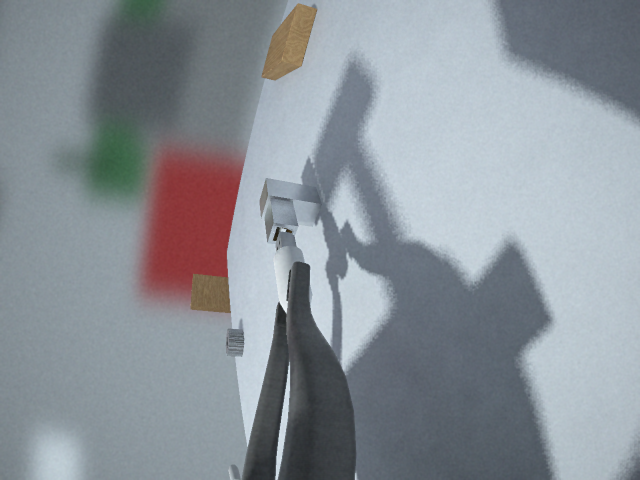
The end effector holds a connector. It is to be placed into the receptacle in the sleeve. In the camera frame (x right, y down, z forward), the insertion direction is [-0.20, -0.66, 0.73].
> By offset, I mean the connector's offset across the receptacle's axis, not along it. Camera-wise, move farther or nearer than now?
Farther
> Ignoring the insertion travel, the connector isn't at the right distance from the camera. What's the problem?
It's too close to the camera.
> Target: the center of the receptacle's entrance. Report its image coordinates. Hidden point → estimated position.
(282, 234)
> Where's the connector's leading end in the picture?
(285, 238)
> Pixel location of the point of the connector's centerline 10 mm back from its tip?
(287, 253)
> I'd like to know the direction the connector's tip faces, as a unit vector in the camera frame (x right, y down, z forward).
[-0.19, -0.64, 0.74]
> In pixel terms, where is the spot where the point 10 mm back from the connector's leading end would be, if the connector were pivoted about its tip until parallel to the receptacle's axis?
(287, 253)
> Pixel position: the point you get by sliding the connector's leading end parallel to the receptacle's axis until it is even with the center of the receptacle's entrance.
(283, 228)
